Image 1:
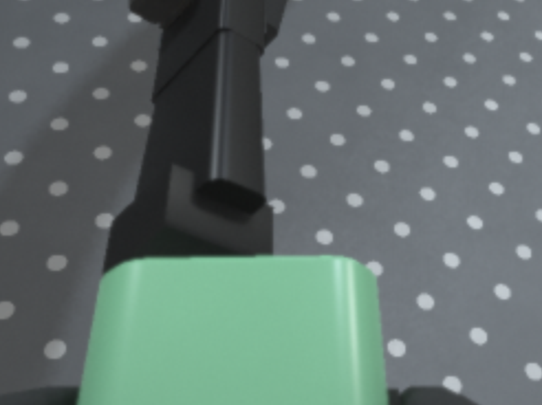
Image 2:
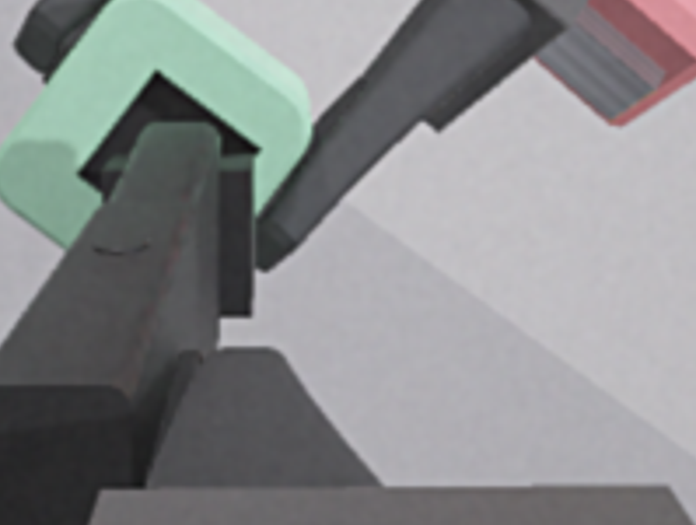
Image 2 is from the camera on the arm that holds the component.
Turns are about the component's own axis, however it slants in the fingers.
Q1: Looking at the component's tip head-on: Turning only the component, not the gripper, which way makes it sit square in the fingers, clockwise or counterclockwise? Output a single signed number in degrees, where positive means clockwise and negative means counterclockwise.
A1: 0
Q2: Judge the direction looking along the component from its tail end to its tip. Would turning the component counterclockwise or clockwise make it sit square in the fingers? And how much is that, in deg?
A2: 0 degrees
